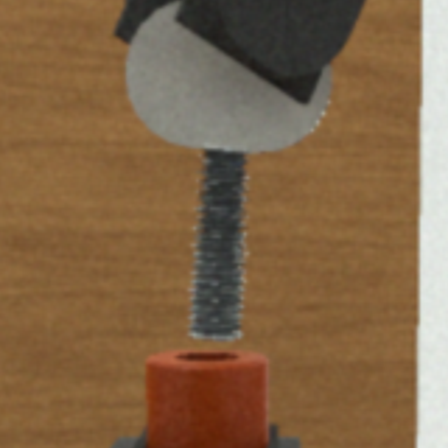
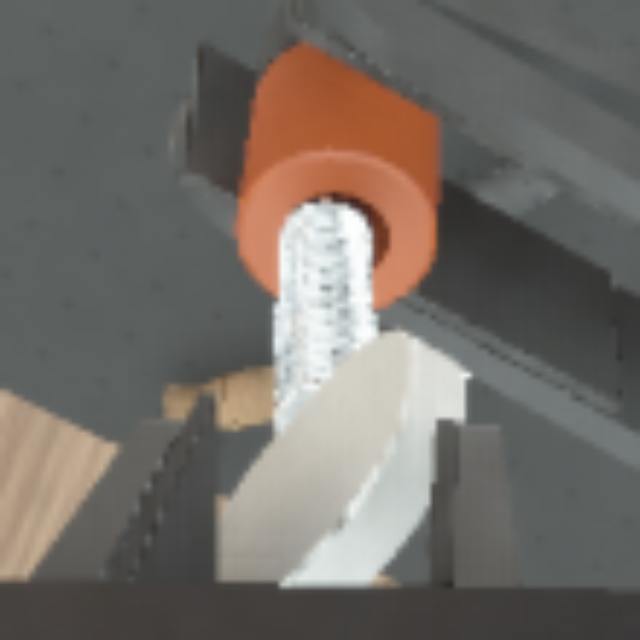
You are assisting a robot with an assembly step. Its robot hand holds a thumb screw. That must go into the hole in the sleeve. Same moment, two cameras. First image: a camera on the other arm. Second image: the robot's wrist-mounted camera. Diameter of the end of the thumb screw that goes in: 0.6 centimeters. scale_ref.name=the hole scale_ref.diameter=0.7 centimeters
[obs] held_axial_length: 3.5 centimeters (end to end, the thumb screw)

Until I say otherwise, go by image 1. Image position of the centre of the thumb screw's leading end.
(214, 337)
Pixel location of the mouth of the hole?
(207, 356)
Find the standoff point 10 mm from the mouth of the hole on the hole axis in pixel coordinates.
(206, 263)
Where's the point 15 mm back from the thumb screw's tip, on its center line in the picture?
(222, 196)
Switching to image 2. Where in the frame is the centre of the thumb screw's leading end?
(325, 238)
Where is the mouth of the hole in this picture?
(336, 237)
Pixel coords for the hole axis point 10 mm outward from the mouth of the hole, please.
(328, 328)
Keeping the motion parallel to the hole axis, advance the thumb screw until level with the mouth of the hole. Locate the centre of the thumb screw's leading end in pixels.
(327, 221)
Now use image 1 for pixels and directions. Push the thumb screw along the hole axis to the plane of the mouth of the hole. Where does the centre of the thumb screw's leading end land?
(214, 355)
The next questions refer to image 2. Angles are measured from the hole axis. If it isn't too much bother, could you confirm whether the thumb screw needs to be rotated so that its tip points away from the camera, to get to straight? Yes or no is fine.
No
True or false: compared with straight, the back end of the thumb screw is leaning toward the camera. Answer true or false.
true
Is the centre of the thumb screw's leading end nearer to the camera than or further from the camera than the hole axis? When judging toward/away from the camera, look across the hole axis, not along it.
nearer
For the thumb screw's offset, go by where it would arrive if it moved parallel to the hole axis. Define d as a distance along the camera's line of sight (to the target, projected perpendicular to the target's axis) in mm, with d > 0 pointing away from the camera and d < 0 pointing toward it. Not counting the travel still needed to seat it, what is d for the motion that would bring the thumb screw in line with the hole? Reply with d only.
1.2
